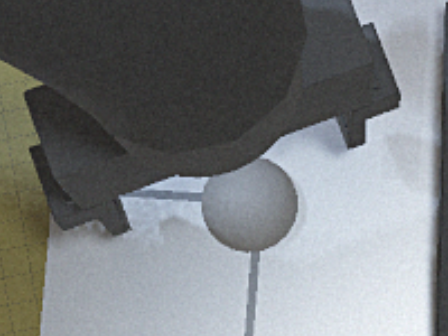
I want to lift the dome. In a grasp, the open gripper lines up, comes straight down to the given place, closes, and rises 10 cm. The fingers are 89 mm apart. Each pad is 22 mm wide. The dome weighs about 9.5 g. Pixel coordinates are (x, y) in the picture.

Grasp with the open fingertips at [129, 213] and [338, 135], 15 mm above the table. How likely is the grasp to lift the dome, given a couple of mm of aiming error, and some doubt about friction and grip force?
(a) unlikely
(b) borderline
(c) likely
a
